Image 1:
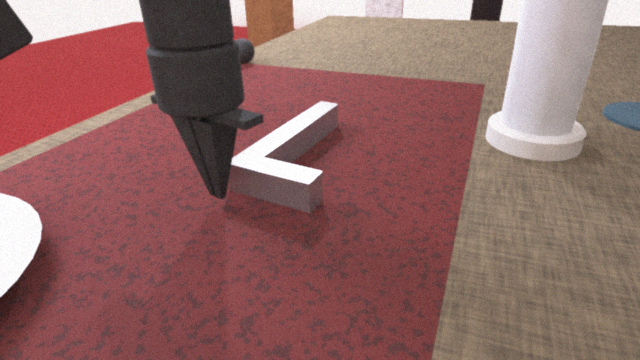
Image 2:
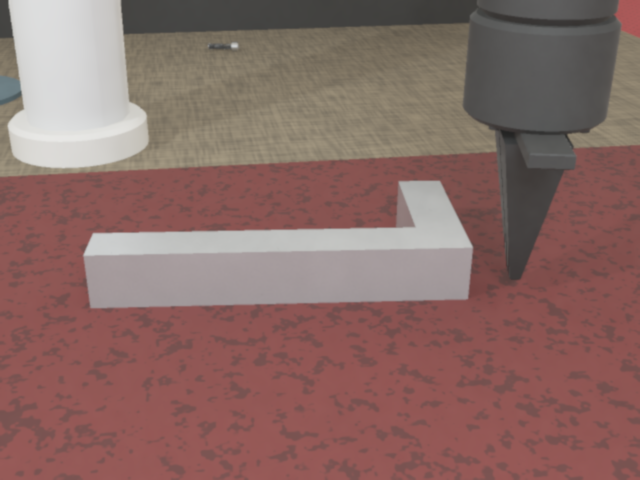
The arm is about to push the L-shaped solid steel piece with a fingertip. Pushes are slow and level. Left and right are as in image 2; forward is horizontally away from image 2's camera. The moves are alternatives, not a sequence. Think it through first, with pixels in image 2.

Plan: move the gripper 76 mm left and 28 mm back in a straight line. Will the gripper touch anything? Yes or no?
Path of the gripper's tip: [513, 274] to [350, 304]
Height above the table: 8 mm to 8 mm
After 18 mm, a finger hits the L-shaped solid steel piece at [472, 247].
Answer: Yes

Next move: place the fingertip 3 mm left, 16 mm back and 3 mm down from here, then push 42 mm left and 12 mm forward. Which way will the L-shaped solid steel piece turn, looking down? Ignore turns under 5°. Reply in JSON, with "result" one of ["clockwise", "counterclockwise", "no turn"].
Center of mass: [320, 255]
Path: [514, 297] to [418, 284]
The line of the push goes through the center of mass.
That leaves almost no lever to turn it.
Answer: {"result": "no turn"}

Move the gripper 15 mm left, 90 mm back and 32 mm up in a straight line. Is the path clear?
Path of the gripper's tip: [513, 274] to [534, 317]
Height above the table: 8 mm to 40 mm
Nothing is in the way.
Answer: Yes.

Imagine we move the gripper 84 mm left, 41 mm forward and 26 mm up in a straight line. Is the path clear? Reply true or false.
Path of the gripper's tip: [513, 274] to [331, 188]
Height above the table: 8 mm to 34 mm
After 21 mm, a finger hits the L-shaped solid steel piece at [467, 238].
Answer: false

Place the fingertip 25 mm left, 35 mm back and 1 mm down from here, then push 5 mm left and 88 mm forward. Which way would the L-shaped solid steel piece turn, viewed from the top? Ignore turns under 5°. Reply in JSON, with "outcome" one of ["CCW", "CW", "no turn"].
Center of mass: [320, 255]
Path: [471, 314] to [433, 226]
Looking along the push, its line passes 62 mm right of the center of mass.
Pushing on the right turns it counterclockwise.
Answer: {"outcome": "CCW"}
